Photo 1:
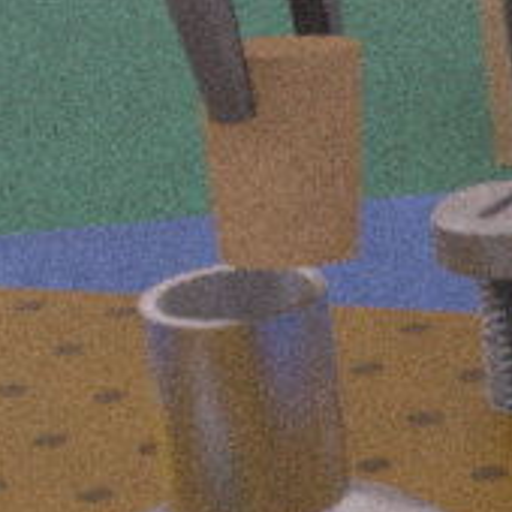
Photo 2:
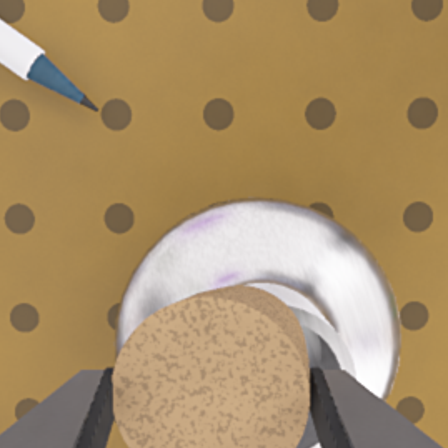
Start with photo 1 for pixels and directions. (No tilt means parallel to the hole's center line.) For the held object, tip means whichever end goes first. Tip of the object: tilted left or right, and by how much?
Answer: Left by 4°
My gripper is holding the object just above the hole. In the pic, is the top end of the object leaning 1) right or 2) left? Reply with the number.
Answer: 1
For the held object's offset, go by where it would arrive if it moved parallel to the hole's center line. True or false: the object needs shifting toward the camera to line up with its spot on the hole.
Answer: True
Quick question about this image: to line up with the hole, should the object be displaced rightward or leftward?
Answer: It should be displaced leftward.
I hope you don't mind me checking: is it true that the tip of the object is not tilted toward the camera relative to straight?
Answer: No
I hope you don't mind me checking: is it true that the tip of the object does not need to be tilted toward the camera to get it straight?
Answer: Yes
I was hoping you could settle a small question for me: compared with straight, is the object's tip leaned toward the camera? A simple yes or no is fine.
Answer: Yes
